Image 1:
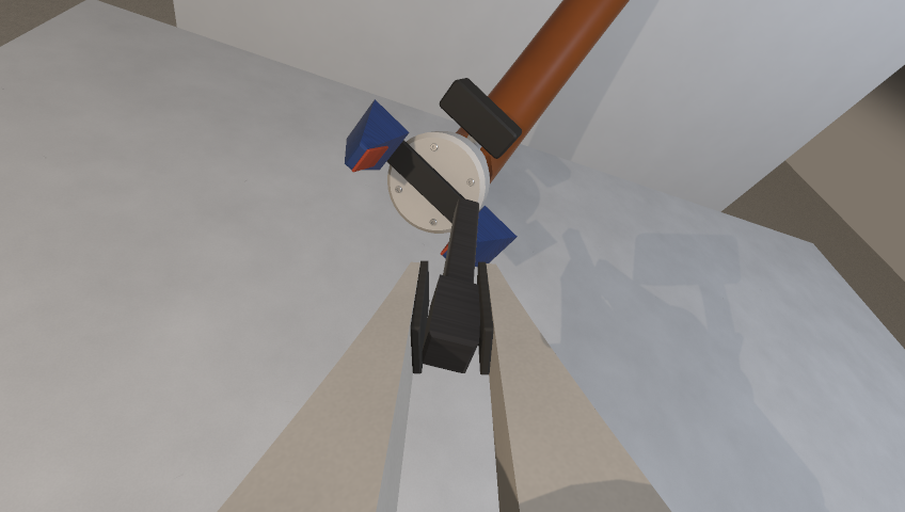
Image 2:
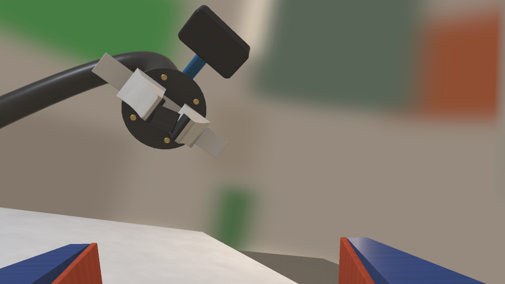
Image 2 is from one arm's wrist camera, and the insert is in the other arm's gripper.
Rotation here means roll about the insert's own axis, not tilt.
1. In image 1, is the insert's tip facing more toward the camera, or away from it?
away

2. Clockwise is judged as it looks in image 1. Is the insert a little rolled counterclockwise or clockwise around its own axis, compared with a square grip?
clockwise

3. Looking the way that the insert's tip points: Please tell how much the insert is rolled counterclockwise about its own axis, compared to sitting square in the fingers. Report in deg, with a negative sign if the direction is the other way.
-14
